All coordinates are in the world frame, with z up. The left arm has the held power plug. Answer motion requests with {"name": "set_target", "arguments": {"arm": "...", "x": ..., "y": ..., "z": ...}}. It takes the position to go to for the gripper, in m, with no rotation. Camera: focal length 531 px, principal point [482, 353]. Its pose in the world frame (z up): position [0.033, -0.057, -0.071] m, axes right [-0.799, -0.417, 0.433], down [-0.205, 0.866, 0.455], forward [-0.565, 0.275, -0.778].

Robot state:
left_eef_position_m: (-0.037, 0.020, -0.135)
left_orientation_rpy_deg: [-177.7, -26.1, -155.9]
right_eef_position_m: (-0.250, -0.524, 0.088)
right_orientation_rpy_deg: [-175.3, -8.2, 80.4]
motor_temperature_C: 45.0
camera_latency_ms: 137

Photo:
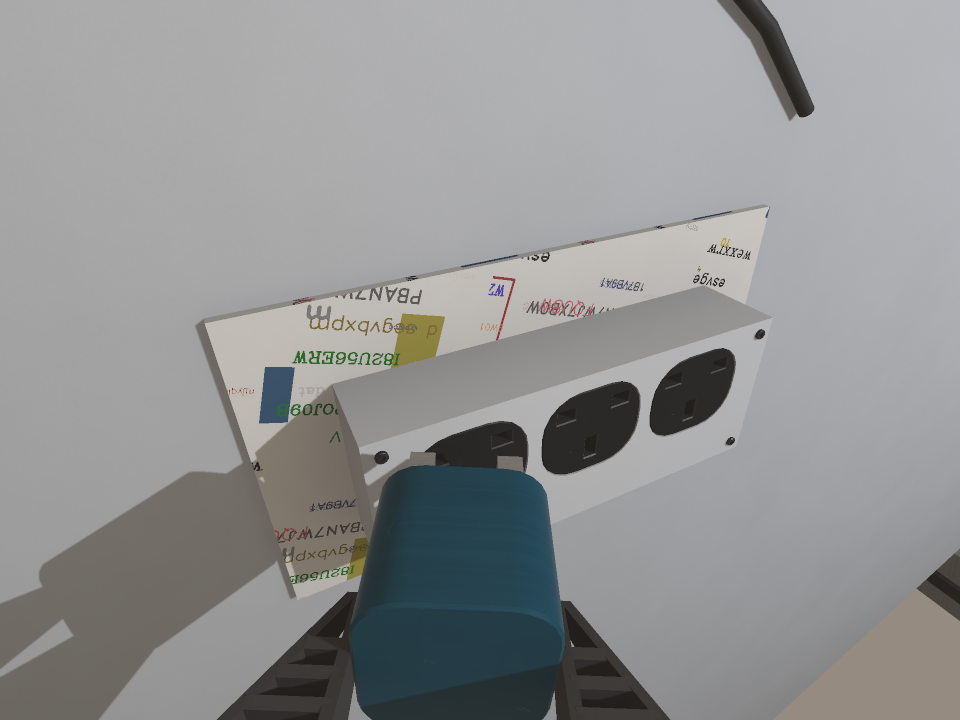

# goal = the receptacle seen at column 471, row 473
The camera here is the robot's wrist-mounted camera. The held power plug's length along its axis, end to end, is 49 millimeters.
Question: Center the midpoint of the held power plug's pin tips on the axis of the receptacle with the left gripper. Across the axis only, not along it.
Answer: {"name": "set_target", "arguments": {"arm": "left", "x": -0.053, "y": 0.029, "z": -0.135}}
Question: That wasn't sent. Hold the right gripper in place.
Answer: {"name": "set_target", "arguments": {"arm": "right", "x": -0.250, "y": -0.524, "z": 0.088}}
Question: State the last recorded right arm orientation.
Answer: [-175.3, -8.2, 80.4]
